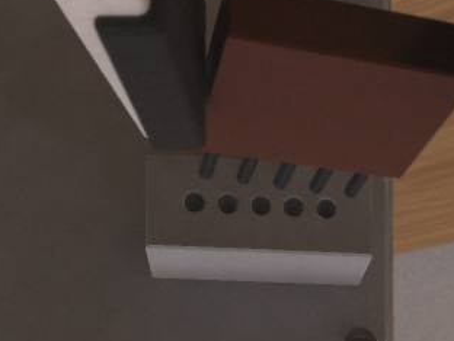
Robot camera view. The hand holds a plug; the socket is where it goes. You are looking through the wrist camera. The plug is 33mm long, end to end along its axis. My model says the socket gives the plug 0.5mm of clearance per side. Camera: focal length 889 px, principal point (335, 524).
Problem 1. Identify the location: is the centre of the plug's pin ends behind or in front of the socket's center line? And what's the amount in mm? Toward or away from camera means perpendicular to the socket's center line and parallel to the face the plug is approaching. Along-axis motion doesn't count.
in front, 3.0 mm

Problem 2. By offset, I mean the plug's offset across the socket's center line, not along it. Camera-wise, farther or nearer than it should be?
Nearer

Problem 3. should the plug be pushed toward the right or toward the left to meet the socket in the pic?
toward the left

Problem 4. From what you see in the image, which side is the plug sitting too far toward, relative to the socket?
The right

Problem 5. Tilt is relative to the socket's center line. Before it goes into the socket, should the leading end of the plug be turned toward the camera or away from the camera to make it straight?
away

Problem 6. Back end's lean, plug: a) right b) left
a

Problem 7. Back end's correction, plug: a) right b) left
b

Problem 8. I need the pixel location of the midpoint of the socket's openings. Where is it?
(260, 204)

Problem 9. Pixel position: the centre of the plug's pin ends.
(280, 182)

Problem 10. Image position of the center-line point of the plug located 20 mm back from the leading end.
(320, 102)

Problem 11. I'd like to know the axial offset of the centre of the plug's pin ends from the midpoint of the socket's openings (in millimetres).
16.2 mm

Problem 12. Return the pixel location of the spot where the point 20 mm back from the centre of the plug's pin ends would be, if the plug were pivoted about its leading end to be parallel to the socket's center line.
(291, 108)

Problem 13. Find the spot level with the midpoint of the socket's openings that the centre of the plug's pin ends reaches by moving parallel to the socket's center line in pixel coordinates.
(273, 226)
